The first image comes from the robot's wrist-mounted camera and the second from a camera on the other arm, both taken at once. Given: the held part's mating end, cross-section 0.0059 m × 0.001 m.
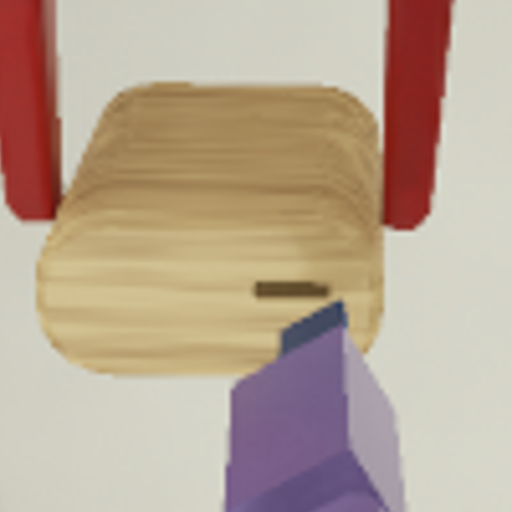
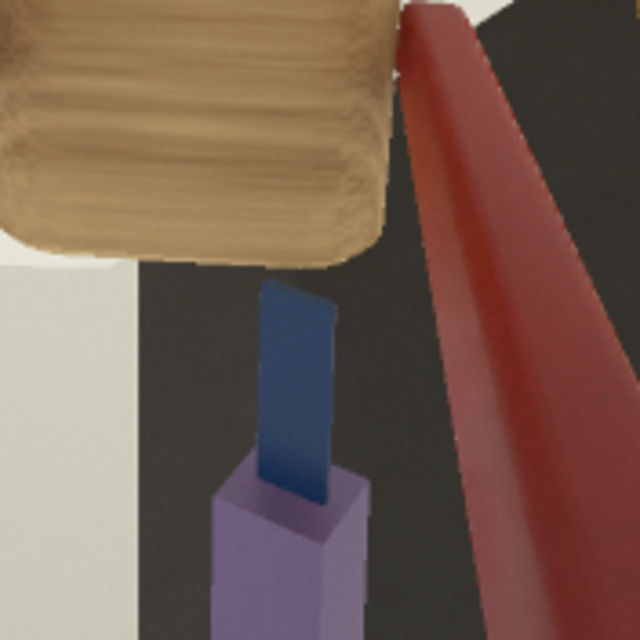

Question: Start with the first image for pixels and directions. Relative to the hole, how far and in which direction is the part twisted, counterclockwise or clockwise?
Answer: It's twisted 30° counterclockwise.
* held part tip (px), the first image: x=312, y=319
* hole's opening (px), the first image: x=292, y=291
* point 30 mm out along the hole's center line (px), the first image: x=277, y=439
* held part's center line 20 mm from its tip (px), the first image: x=314, y=417
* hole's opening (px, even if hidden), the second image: x=278, y=226
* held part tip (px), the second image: x=298, y=292
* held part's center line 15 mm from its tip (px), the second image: x=292, y=474
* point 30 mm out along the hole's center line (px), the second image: x=255, y=584
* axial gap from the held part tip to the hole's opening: 5.5 mm
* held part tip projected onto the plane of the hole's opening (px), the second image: x=302, y=224
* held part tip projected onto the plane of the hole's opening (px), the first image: x=313, y=295
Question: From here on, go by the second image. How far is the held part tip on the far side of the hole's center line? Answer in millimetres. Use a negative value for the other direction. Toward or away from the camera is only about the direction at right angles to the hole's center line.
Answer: 0.5
